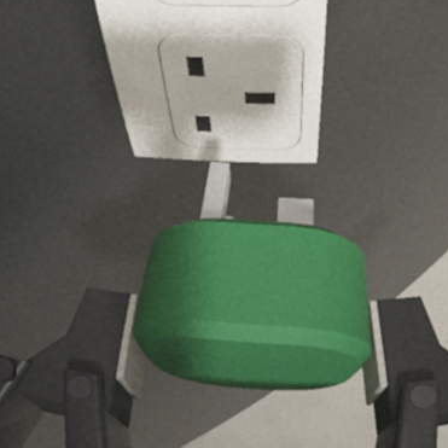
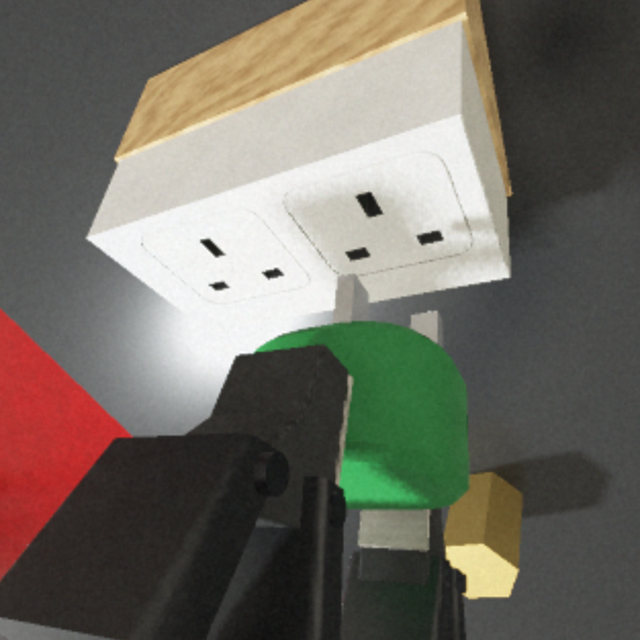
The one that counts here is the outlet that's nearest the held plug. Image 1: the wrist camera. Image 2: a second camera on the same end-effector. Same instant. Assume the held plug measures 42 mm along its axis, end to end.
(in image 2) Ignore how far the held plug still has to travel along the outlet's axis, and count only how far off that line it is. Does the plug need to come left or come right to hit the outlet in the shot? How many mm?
Right, 1.4 mm
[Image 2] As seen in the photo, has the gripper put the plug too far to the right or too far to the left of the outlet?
It has put it too far to the left.
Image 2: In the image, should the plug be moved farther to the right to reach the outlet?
Yes
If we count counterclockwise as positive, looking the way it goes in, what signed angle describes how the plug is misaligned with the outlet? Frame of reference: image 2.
-2°
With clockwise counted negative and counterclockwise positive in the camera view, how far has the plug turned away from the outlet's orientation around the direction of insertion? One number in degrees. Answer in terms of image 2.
-2°
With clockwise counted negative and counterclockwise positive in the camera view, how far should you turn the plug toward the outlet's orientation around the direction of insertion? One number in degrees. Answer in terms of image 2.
+2°
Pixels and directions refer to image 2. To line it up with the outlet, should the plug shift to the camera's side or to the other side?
the other side
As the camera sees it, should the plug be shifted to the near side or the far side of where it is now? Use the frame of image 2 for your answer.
the far side
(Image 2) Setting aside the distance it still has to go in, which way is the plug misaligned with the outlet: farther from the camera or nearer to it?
Nearer
